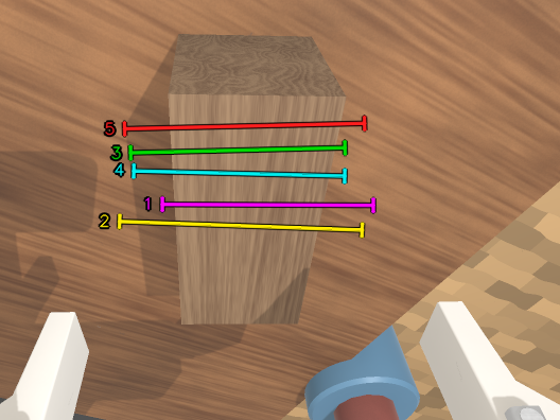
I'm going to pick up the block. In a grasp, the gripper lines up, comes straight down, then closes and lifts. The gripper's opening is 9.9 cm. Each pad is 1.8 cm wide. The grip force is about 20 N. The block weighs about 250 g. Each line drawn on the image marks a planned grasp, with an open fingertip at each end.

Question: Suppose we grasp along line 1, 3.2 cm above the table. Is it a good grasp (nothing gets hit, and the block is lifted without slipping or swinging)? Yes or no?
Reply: Yes
